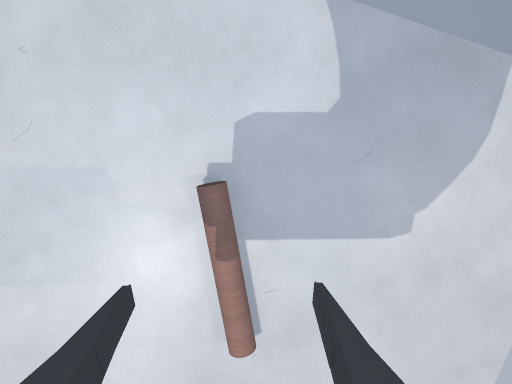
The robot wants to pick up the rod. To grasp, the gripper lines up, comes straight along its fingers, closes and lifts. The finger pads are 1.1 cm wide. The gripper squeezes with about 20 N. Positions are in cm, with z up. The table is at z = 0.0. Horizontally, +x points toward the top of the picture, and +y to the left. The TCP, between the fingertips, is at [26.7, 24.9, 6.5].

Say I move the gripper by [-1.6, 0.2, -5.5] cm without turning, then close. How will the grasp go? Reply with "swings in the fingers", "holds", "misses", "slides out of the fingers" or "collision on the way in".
holds
